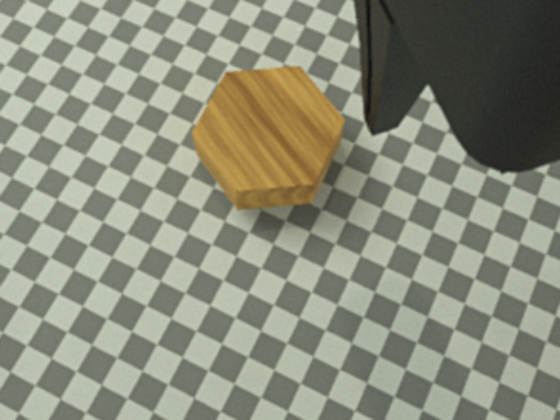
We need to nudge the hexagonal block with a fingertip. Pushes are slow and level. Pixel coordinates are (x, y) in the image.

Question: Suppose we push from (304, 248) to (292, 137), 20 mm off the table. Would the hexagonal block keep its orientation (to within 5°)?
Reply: No
